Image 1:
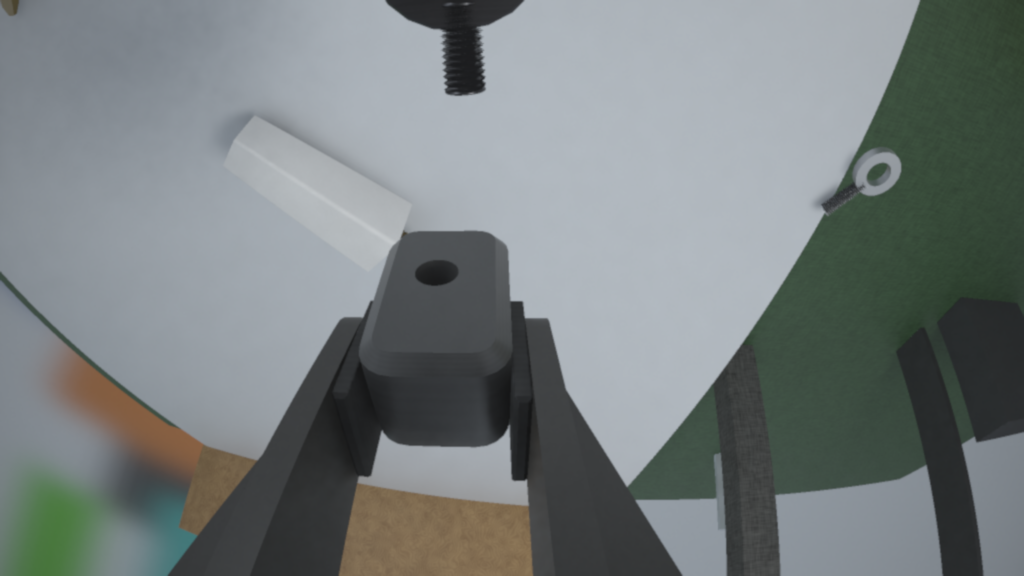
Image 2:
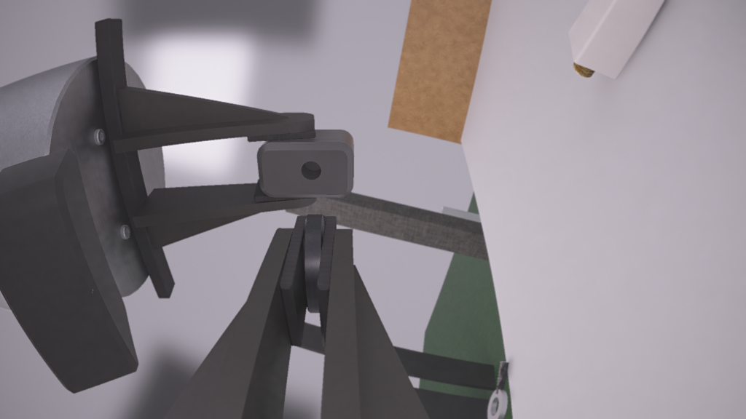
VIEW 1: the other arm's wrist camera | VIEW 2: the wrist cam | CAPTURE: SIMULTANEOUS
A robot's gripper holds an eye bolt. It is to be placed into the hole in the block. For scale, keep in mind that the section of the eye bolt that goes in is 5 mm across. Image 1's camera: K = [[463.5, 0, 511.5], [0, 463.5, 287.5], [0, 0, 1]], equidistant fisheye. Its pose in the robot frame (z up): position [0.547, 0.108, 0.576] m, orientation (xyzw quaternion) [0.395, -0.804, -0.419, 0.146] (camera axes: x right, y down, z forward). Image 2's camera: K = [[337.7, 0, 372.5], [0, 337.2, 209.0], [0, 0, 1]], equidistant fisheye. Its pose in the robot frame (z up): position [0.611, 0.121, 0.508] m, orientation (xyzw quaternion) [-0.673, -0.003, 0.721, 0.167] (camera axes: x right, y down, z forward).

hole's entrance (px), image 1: [436, 272]
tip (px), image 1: [465, 91]
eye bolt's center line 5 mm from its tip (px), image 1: [462, 50]
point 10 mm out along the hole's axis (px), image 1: [431, 205]
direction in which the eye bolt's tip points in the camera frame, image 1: [0.03, 0.81, 0.59]
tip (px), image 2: [319, 223]
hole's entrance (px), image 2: [311, 170]
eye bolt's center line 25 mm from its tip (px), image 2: [313, 289]
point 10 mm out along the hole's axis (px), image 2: [307, 184]
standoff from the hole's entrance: 23.1 mm
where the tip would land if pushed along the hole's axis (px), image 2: [325, 183]
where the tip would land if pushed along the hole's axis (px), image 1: [469, 254]
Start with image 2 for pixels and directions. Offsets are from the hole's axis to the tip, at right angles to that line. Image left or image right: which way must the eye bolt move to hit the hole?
Image left
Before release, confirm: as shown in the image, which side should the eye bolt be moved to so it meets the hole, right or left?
Left
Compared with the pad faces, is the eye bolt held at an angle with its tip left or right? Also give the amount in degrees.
left, 2.8°
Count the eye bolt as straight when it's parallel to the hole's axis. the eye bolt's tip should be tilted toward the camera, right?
yes
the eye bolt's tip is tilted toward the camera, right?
no
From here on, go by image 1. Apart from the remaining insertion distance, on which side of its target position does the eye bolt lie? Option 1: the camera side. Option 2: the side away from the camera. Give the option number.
2
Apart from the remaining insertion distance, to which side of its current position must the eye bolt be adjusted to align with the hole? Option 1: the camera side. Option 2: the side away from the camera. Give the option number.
1
